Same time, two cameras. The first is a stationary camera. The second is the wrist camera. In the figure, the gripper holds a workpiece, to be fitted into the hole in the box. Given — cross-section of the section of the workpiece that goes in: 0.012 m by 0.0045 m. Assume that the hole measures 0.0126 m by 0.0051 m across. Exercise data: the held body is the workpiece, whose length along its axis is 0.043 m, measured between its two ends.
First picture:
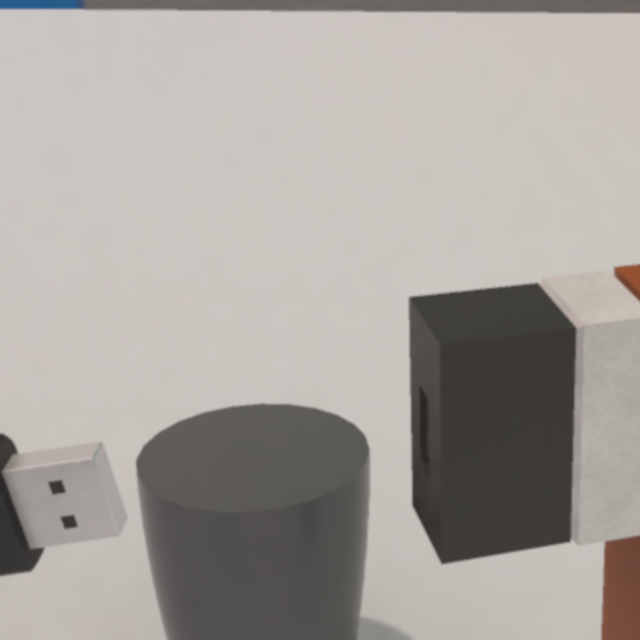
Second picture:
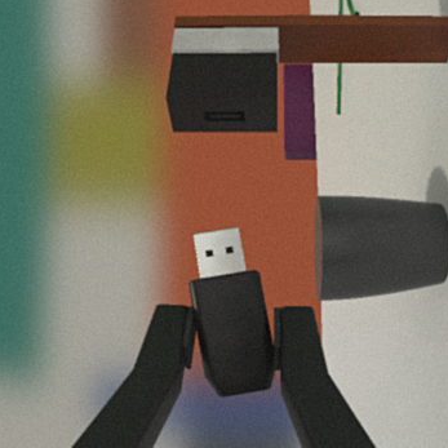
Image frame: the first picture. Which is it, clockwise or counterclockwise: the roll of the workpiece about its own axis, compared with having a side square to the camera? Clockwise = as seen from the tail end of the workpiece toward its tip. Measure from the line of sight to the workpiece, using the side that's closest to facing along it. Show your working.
Across its tip, its midline runs from [98, 449] to [124, 527]
Square to the camera, that would run from [106, 442] to [117, 535]
So it's rolled about 29° clockwise
Answer: clockwise

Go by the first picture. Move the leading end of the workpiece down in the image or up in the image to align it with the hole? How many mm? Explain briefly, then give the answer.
Tip at [111, 488], hole at [424, 431]
Gap along the axis ≈ 42.2 mm
Pushed straight in, it lands at [430, 442]
Its miss has a component of 11.8 px down in the image
Scale that way ≈ 7.17 px/mm
Offset = 11.8 / 7.17 = 1.6 mm
Answer: up, 1.6 mm

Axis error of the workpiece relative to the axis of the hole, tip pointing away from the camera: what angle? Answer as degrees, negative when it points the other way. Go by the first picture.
-22

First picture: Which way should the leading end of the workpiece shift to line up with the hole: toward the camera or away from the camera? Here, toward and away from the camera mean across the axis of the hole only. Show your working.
The first picture: tip at [111, 488], hole at [424, 431]
The second picture: tip at [216, 231], hole at [224, 116]
Let g be the gap along the axis, d the offset away from the first picture's camera, and s the offset downward in the first picture
s ≈ 1.6 mm
In the first picture it looks 40.6 mm out along the axis: 0.98 g + 0.21 d = 40.6
In the second picture it looks -0.5 mm across the axis (right is positive): 0.56 d + 0.83 s = -0.5
Solving: g = 42.1 mm, d = -3.3 mm
Answer: away
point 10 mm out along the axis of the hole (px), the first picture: [353, 441]
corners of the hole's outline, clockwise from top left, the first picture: [419, 384], [428, 399], [429, 479], [420, 462]
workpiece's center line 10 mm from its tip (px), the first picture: [35, 500]
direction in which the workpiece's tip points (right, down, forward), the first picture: [0.99, -0.15, -0.02]
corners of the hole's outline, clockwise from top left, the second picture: [203, 111], [244, 111], [245, 121], [205, 121]
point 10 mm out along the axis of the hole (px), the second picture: [223, 142]
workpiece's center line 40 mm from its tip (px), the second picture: [242, 380]
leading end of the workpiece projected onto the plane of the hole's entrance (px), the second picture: [223, 109]
